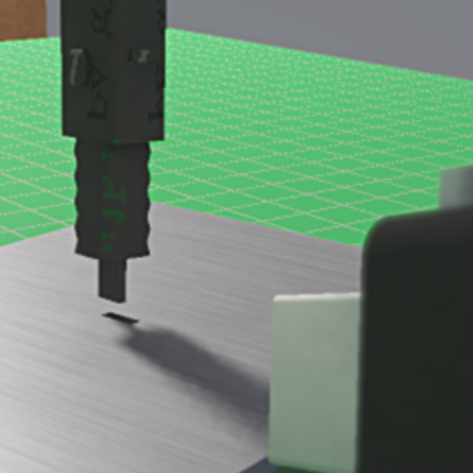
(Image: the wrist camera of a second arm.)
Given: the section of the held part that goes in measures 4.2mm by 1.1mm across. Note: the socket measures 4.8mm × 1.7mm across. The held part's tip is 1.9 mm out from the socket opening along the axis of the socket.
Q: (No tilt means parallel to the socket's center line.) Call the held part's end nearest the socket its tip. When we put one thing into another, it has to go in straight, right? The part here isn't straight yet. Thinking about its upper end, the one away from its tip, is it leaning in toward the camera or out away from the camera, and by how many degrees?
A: Out away from the camera, 6 degrees.

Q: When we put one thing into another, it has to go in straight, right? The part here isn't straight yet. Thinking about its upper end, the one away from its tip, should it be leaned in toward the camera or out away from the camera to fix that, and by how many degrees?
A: In toward the camera, 6 degrees.

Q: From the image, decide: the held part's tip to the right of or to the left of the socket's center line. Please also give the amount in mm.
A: 1.0 mm left

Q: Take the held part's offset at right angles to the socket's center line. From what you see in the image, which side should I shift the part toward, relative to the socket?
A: The right

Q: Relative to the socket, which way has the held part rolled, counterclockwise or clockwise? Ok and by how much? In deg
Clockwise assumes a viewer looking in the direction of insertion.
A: 14 deg clockwise

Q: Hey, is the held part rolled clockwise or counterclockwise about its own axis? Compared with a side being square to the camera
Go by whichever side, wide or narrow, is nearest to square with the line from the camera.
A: Counterclockwise
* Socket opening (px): (120, 318)
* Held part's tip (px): (112, 299)
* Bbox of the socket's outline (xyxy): [100, 311, 141, 324]
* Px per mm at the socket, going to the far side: 2.9
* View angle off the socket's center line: 70 deg
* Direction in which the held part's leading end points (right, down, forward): [-0.01, 0.95, 0.32]
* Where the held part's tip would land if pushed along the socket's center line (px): (112, 315)
